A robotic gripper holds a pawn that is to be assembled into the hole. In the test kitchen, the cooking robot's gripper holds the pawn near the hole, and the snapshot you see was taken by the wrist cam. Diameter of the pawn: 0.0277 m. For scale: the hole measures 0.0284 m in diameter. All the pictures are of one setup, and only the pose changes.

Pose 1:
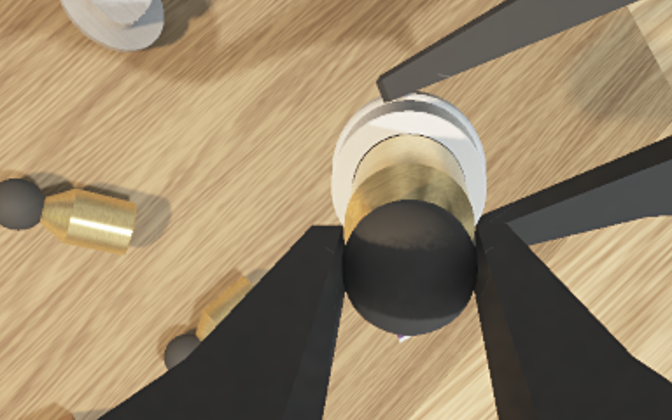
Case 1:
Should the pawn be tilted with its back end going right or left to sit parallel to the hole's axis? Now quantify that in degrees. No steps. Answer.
0°

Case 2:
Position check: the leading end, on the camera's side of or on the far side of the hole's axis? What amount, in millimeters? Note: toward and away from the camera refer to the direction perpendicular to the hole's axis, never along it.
0 mm
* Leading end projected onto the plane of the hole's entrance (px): (409, 189)

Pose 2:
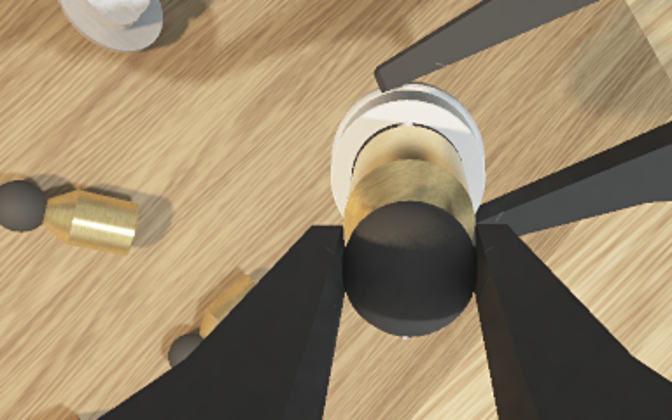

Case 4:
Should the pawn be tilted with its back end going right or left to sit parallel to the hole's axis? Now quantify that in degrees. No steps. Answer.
0°

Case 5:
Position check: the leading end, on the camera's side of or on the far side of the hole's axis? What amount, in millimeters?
0 mm
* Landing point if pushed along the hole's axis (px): (409, 178)

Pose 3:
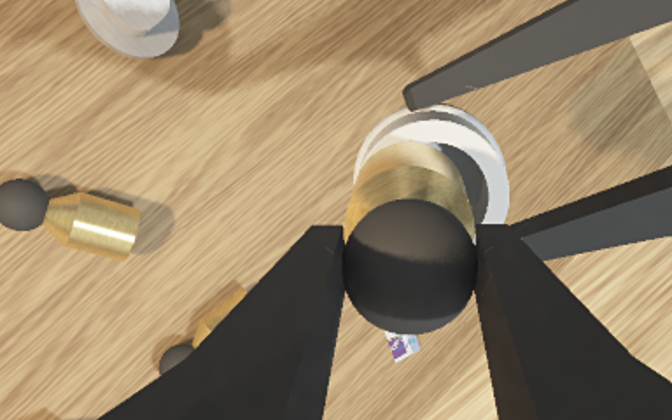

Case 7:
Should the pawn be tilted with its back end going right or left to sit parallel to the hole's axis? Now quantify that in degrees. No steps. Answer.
0°

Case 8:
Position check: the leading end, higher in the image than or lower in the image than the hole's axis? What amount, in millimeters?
1 mm higher
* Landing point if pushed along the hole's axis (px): (409, 196)

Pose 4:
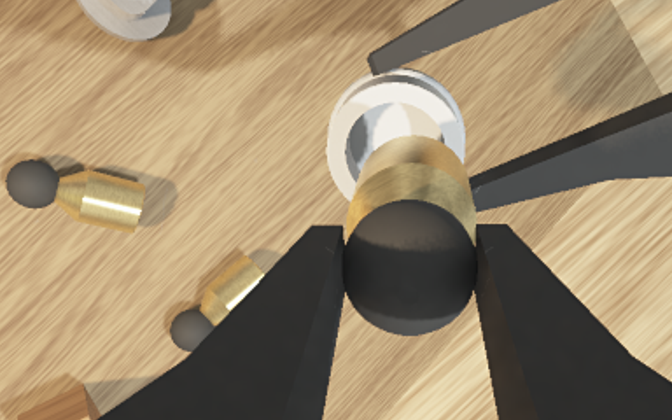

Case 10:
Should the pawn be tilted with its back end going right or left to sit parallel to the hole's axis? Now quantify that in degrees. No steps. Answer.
1° right

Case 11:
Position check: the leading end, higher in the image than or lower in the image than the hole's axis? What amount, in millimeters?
3 mm lower
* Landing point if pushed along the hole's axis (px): (412, 164)

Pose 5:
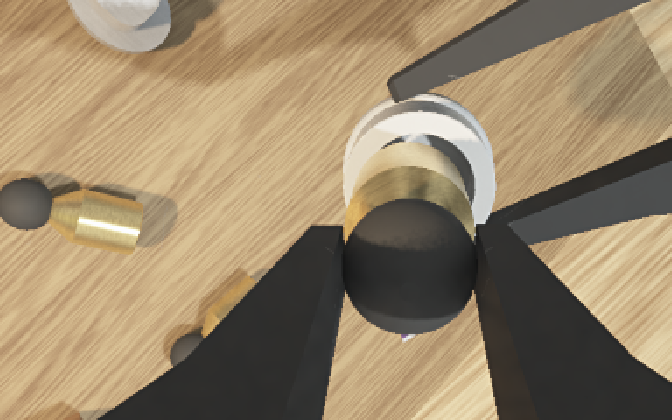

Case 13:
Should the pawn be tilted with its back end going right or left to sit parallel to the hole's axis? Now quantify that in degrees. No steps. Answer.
0°

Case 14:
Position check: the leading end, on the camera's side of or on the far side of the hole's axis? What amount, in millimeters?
1 mm to the far side
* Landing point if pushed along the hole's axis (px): (409, 192)

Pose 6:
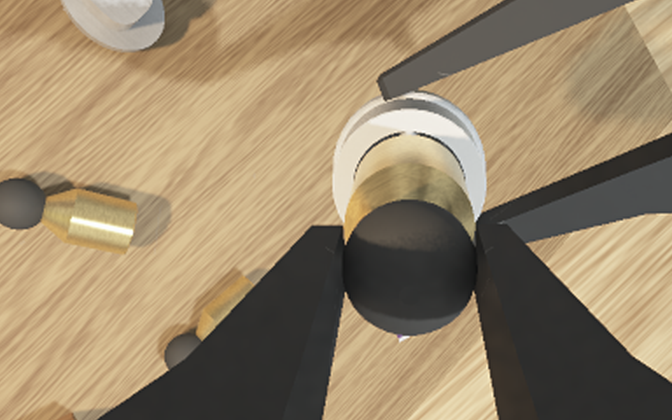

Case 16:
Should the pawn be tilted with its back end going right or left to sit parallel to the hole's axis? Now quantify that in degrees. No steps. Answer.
0°

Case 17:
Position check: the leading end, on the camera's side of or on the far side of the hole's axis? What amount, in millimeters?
0 mm
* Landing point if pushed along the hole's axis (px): (409, 187)

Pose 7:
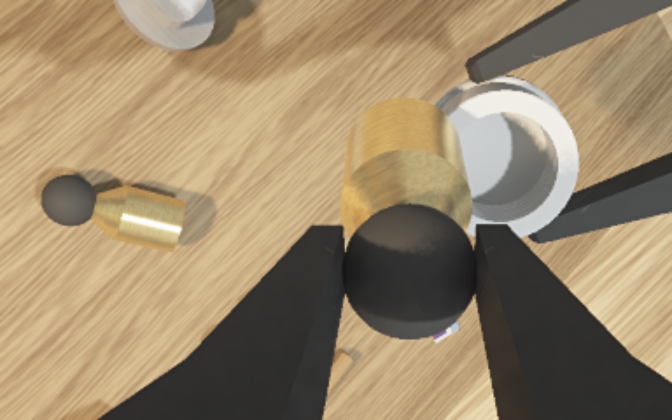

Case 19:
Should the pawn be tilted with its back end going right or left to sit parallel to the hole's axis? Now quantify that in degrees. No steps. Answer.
2° left

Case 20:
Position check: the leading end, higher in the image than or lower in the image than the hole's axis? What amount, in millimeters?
6 mm higher
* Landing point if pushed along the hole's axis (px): (403, 146)

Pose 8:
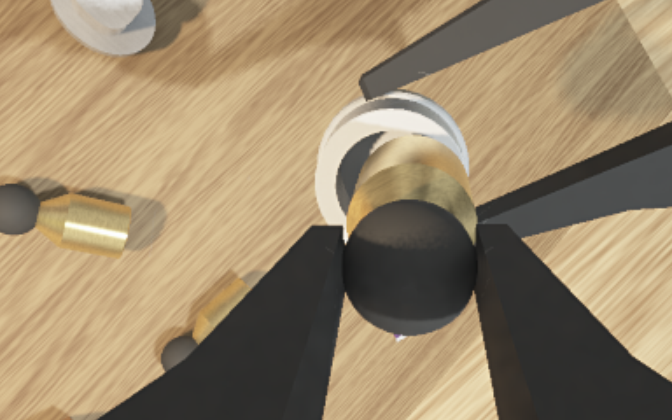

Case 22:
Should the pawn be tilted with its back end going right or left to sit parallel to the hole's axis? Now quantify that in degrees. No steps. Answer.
1° right
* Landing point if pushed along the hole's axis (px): (413, 187)
